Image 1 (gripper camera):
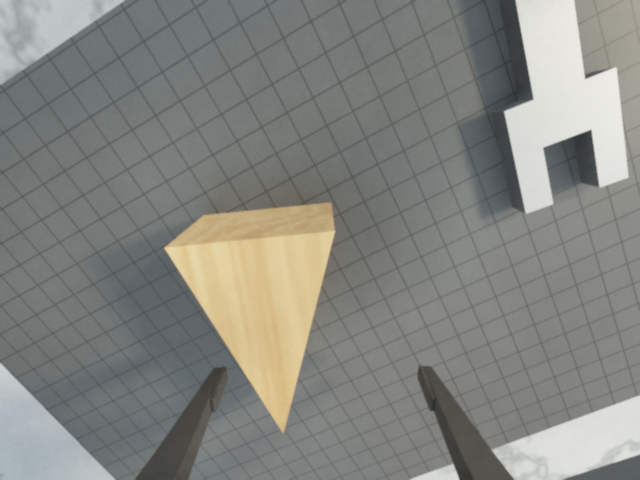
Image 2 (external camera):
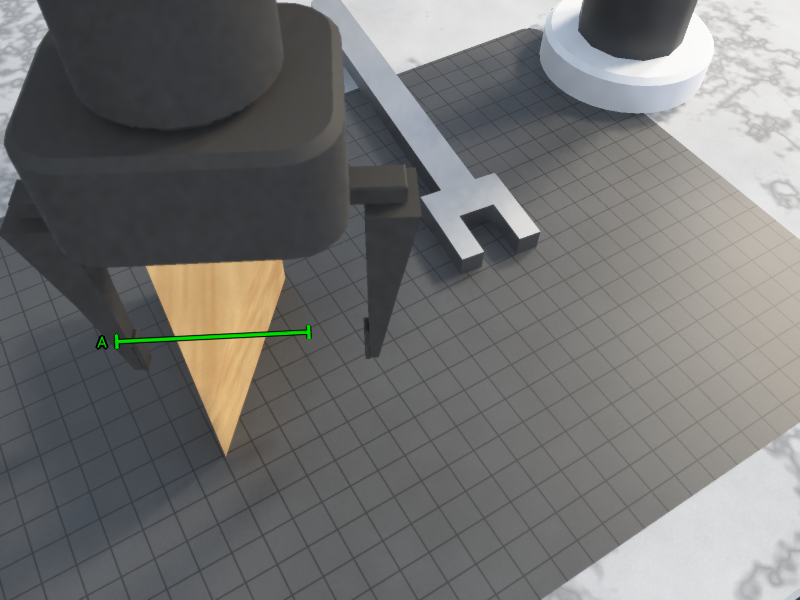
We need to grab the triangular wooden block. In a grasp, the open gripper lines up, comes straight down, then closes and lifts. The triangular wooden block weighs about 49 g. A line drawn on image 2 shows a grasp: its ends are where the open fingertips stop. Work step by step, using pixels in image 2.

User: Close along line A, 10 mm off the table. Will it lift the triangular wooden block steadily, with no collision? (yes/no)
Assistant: Open fingertips: (116, 341) and (308, 332)
Way in: clear.
The fingers overlap it by 29 mm from their tips.
Width at the pads: 32 mm
Once gripped, the pads press on it about 20° from head-on.
Weight: about 49 g
Center of mass: (213, 307), 7 mm horizontally from the middle of where it's gripped
The pads can hold that.
Answer: yes
